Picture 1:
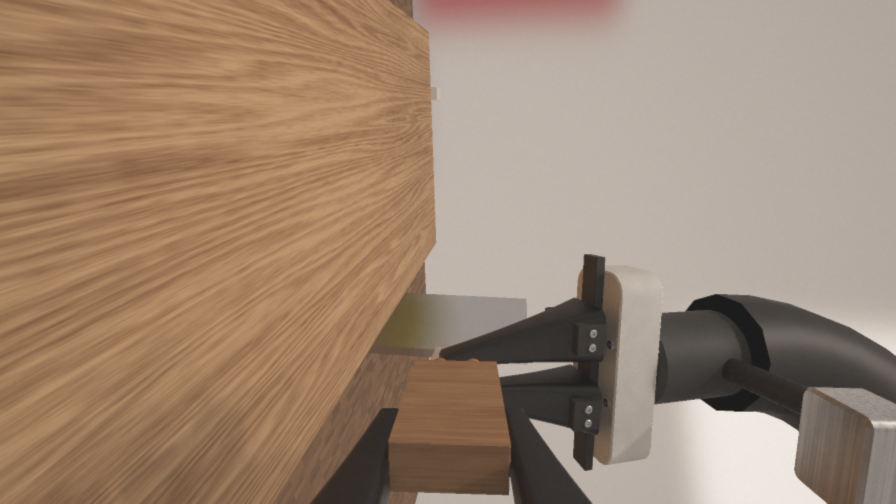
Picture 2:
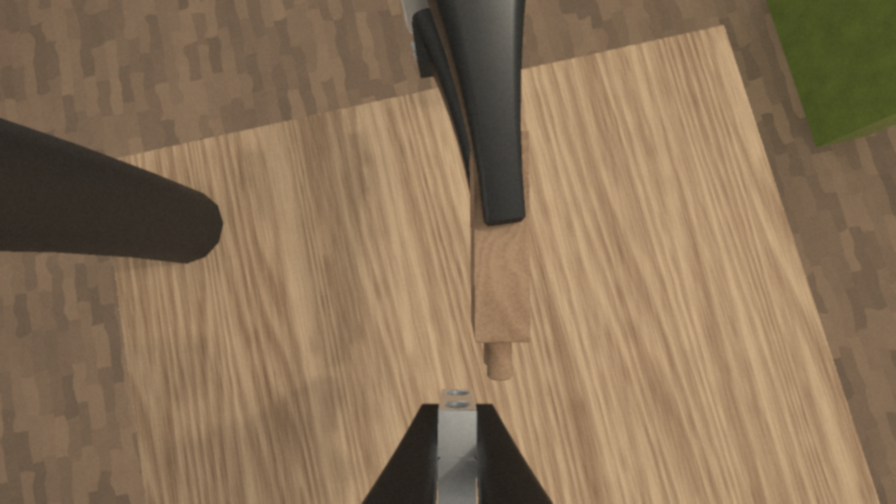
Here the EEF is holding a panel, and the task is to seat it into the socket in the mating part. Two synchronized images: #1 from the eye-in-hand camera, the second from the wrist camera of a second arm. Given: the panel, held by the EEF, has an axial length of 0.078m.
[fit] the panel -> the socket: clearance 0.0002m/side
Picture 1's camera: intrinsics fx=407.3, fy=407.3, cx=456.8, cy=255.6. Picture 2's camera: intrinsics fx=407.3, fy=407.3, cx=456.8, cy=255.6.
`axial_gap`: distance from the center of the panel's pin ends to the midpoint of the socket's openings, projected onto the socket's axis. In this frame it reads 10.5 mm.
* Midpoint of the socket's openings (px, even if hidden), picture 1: (451,383)
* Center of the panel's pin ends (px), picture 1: (456,365)
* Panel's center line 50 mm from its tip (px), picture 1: (452,419)
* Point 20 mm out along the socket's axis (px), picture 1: (445,401)
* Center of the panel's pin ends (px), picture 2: (497,370)
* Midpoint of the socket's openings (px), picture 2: (457,398)
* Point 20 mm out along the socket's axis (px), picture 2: (457,341)
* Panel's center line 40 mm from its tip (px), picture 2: (496,256)
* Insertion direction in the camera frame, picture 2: [0.00, 1.00, -0.08]
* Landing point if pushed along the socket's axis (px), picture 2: (497,400)
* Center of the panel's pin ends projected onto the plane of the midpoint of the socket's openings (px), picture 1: (458,358)

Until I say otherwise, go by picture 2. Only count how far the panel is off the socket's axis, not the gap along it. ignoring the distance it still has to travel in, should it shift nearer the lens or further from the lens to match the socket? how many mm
further from the lens, 3.1 mm

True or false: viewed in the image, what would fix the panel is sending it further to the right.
False

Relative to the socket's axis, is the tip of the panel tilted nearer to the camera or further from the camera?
Further

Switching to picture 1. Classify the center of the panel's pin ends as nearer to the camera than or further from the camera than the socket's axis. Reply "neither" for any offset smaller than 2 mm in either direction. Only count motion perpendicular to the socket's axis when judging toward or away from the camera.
Nearer

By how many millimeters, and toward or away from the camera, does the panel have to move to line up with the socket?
14.5 mm away from the camera.
